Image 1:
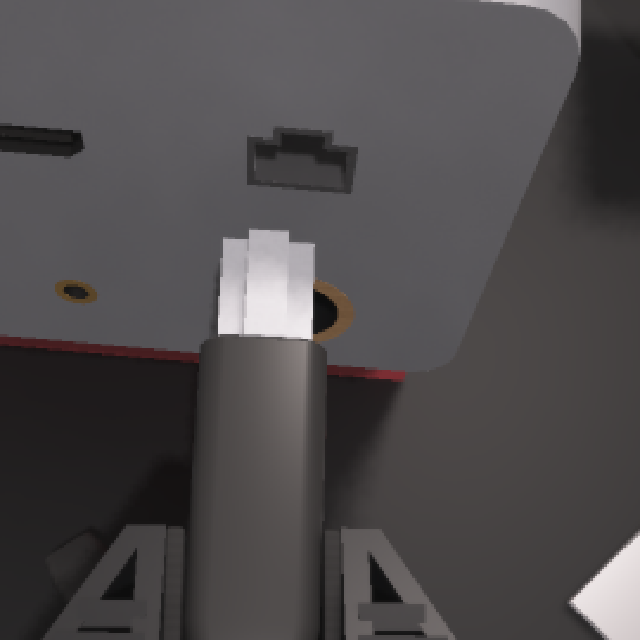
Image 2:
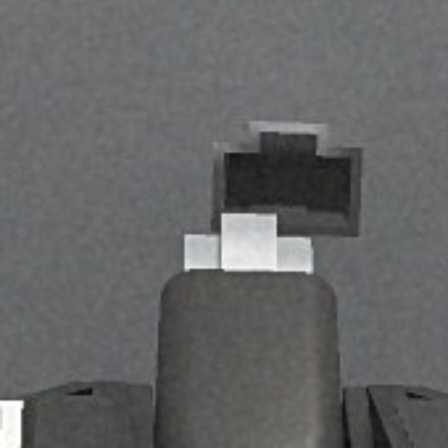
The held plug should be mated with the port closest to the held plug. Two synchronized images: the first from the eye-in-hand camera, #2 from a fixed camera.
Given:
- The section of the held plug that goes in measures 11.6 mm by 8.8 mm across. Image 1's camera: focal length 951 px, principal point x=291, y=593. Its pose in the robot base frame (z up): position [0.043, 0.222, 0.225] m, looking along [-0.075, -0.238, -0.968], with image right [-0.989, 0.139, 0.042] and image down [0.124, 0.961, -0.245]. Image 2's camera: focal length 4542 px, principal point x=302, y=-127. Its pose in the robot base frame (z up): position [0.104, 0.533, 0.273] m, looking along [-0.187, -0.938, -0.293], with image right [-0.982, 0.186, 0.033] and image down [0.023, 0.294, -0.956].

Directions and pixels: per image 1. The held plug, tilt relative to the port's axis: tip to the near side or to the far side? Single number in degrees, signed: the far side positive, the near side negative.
1
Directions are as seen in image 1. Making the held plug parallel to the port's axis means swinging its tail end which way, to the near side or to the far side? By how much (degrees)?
1° to the far side
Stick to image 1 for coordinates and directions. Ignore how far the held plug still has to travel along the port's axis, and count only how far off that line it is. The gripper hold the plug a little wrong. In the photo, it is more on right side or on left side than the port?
Left side
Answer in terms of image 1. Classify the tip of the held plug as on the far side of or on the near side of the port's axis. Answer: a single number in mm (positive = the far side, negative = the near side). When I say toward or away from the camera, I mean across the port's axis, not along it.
4
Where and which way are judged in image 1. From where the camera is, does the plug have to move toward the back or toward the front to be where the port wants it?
front
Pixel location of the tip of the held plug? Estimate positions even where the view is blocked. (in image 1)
x=268, y=255
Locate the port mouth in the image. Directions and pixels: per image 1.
x=300, y=166
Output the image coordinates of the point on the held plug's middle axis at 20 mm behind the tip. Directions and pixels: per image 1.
x=262, y=395
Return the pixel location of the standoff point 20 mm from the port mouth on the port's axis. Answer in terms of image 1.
x=288, y=303
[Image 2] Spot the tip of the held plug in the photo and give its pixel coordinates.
x=247, y=268
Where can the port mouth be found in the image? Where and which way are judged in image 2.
x=286, y=189
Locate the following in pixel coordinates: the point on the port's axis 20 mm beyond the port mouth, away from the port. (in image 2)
x=279, y=268
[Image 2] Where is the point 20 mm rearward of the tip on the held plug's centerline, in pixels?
x=247, y=352
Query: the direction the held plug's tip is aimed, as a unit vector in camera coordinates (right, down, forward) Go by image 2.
[-0.01, -0.28, 0.96]
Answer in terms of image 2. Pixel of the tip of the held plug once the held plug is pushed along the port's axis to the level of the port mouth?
x=251, y=225
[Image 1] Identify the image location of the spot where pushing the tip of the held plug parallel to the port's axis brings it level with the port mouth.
x=275, y=183
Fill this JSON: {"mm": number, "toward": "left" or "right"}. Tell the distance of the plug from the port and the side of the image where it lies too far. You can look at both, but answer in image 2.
{"mm": 3, "toward": "left"}
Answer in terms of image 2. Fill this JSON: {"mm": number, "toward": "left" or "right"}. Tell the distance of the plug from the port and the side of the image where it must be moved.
{"mm": 3, "toward": "right"}
